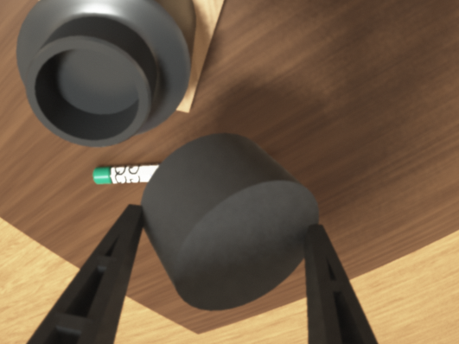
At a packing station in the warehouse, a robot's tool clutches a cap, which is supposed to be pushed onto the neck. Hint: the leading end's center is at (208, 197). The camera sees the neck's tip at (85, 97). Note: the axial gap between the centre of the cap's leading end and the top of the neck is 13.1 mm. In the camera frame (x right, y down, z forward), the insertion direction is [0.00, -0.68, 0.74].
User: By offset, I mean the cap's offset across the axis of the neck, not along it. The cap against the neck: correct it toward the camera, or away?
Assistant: toward the camera
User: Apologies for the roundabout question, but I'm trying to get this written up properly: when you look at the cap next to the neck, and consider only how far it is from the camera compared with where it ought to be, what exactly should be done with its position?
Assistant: Move it closer to the camera
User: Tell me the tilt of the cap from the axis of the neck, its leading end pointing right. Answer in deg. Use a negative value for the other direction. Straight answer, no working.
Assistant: -23
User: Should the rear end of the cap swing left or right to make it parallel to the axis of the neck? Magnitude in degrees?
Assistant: 23° left
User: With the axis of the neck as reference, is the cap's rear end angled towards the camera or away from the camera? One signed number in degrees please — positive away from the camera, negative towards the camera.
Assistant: -16
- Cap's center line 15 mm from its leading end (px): (232, 227)
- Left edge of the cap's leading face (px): (140, 200)
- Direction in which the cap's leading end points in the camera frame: [-0.45, -0.49, 0.75]
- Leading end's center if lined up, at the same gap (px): (73, 125)
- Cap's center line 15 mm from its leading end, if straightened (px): (207, 237)
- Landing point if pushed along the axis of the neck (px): (209, 167)
